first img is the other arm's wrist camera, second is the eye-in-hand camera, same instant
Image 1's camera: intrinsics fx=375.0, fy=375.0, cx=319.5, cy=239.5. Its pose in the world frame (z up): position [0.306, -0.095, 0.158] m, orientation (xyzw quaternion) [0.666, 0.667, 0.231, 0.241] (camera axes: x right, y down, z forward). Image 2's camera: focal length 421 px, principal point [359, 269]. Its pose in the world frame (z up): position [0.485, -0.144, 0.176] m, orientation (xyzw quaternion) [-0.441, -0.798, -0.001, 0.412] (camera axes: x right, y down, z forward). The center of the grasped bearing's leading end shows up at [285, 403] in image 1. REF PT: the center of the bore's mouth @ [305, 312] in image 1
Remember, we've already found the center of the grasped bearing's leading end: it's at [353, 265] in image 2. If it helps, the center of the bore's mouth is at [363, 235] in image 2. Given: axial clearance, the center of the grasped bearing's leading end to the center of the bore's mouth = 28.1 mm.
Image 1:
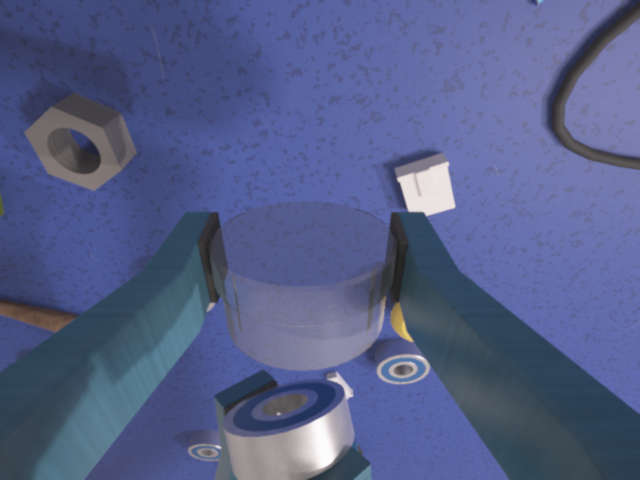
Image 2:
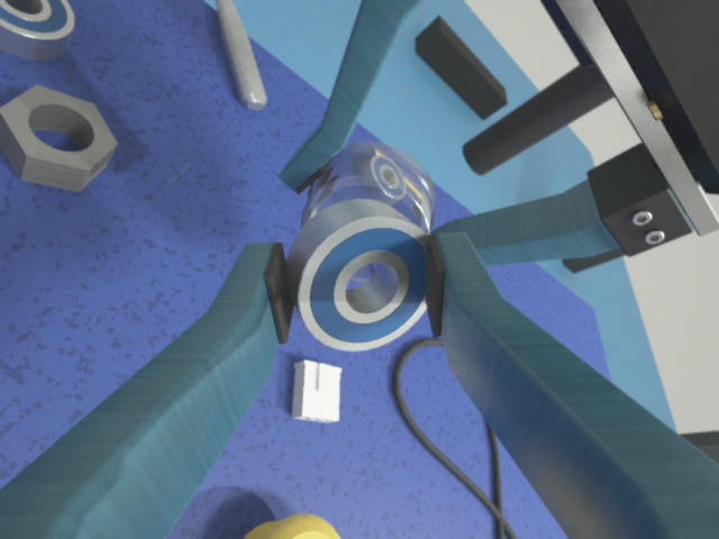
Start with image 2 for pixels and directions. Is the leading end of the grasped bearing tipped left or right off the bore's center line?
Left
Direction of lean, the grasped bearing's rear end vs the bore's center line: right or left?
Right
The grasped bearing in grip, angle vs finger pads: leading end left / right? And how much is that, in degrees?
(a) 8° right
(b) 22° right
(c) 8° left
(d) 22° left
d
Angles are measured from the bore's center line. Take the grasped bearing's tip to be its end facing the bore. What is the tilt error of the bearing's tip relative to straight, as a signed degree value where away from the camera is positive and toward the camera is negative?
+18°
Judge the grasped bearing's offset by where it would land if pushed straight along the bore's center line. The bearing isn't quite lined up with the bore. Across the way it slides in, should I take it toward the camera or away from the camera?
away
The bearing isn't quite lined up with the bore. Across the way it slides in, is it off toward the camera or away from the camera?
toward
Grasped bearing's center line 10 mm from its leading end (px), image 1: [292, 437]
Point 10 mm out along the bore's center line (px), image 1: [306, 339]
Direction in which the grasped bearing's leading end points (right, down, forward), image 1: [-0.21, -0.98, 0.03]
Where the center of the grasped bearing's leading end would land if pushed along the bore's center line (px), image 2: [367, 210]
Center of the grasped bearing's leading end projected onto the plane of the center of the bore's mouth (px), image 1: [280, 330]
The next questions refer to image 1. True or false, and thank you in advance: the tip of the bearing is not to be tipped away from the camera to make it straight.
True
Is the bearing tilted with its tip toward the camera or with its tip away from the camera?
It's tilted 31° with its tip away from the camera.
